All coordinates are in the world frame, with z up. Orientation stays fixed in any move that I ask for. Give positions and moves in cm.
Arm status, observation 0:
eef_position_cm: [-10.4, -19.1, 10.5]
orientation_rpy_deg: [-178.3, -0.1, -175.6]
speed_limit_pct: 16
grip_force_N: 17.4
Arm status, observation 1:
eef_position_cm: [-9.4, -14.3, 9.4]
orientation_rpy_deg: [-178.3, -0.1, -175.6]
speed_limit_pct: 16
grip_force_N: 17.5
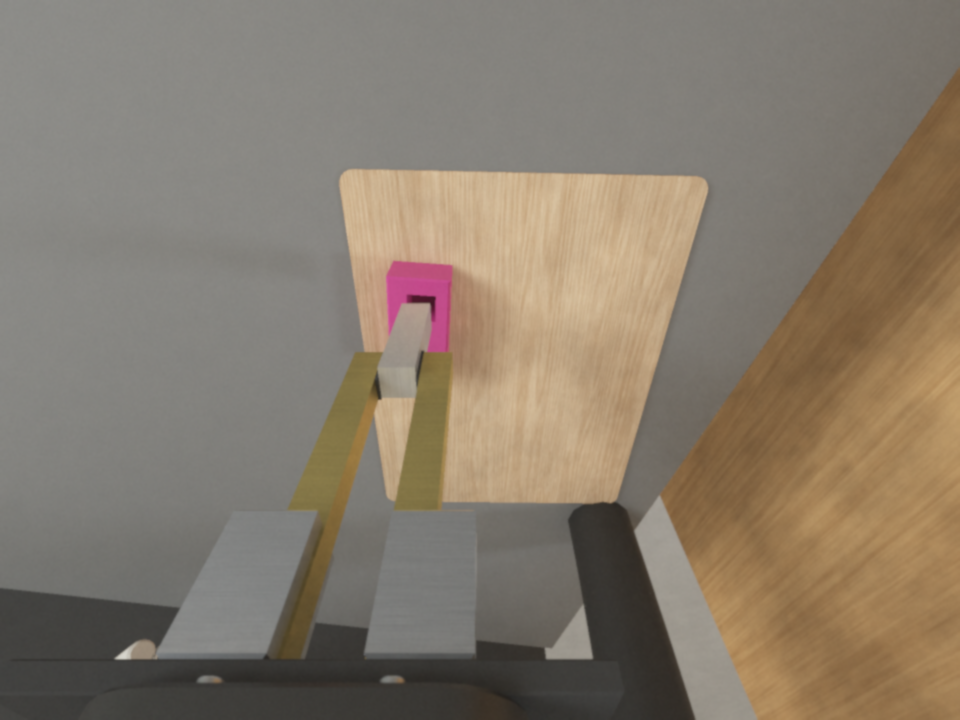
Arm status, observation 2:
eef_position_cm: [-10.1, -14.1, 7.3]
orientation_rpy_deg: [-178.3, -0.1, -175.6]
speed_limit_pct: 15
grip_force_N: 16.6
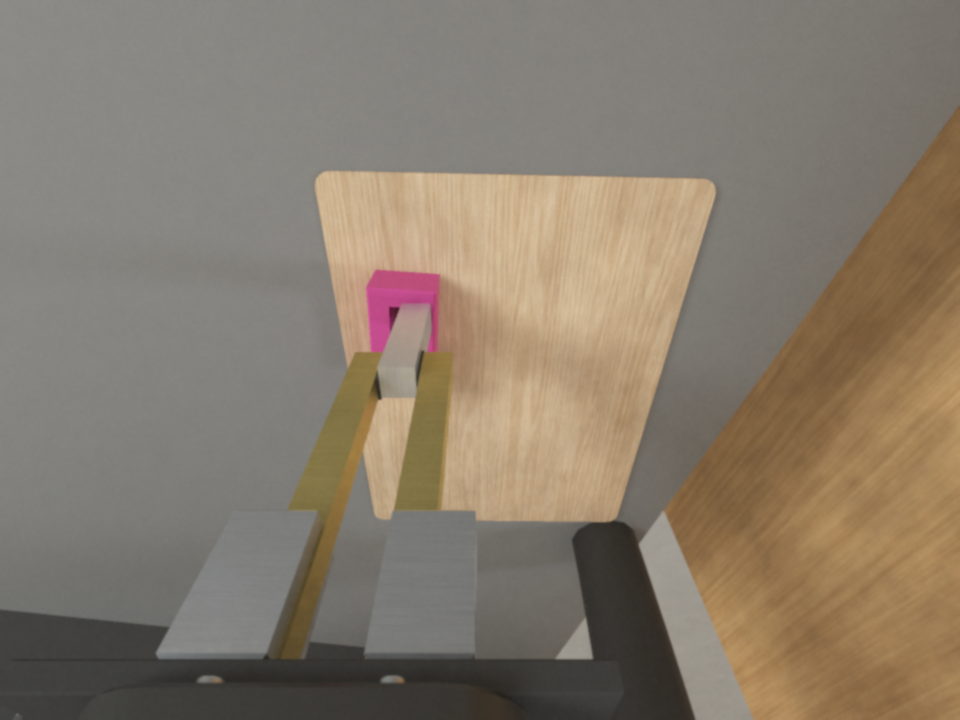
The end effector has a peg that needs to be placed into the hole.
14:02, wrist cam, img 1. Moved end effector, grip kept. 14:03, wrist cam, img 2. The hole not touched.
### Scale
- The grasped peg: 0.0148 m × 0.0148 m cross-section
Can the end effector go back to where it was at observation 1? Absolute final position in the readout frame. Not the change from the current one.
[-9.4, -14.3, 9.4]
